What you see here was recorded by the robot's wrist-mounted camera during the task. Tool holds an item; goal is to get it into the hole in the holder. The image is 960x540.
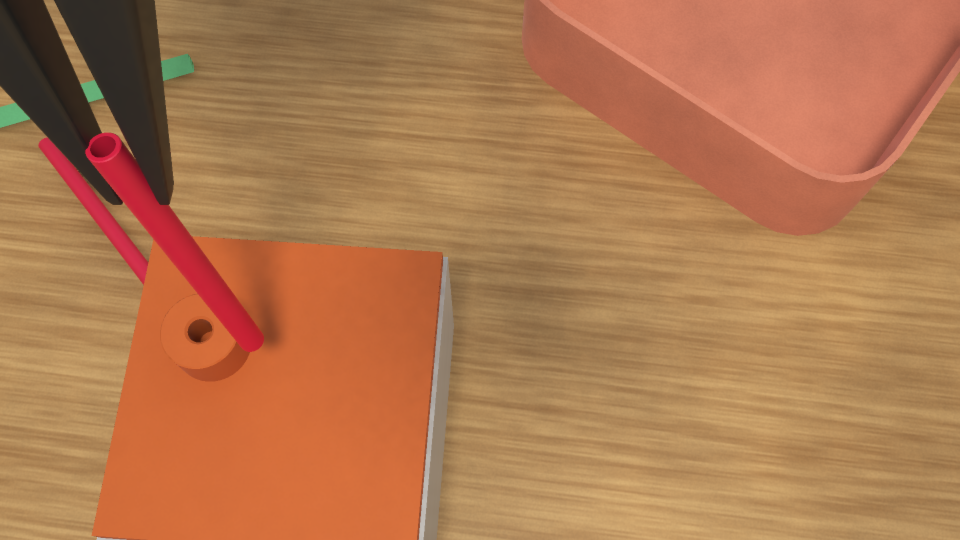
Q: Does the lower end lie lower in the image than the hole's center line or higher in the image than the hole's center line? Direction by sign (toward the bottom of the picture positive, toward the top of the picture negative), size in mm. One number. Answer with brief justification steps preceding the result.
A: Lower end at x=251, y=340, hole at x=199, y=329
Gap along the axis ≈ 9.4 mm
Pushed straight in, it lands at x=260, y=350
Its miss has a component of 20.9 px toward the bottom of the picture
Scale that way ≈ 3.77 px/mm
Offset = 20.9 / 3.77 = 5.5 mm
Final answer: 5.5
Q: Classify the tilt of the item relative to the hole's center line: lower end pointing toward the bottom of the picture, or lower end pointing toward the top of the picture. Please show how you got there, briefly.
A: Lower end at x=251, y=340
50 mm back along its center line: x=175, y=241
If it were straight, that would be at x=192, y=268
The difference has a component of 27.8 px toward the top of the picture
At about 4.76 px/mm, that's 27.8 / 4.76 = 5.8 mm
Its rear end leans asin(5.8 / 50) = 7° that way, so its lower end points toward the bottom of the picture
Final answer: down
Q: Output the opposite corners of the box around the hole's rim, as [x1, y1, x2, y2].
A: [186, 318, 211, 341]
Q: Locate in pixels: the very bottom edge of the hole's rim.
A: x=197, y=341
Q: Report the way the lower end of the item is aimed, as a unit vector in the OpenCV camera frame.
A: [0.08, 0.46, 0.89]
